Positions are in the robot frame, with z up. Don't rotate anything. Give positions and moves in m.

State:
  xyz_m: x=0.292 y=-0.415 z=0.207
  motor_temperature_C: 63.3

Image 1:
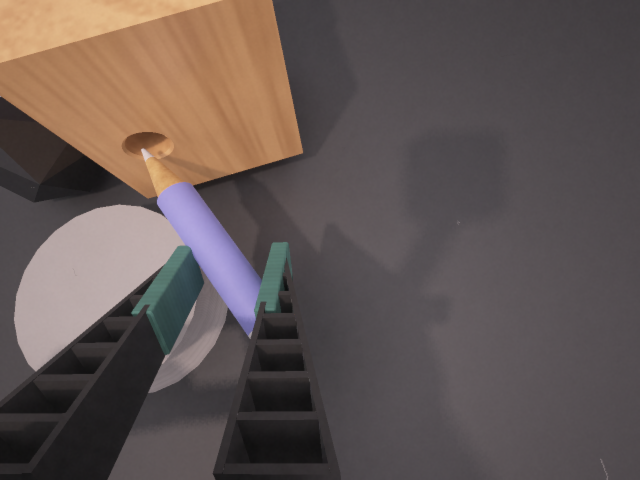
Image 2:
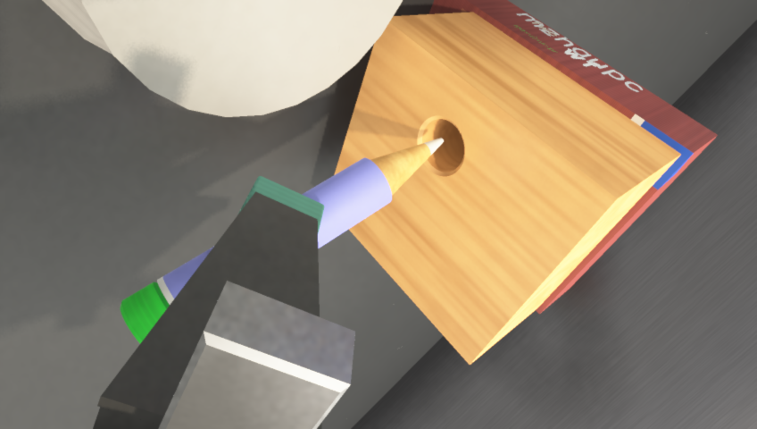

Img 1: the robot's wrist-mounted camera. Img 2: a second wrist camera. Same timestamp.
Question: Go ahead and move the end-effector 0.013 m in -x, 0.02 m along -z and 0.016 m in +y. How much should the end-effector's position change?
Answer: x=-0.013 y=0.016 z=-0.020
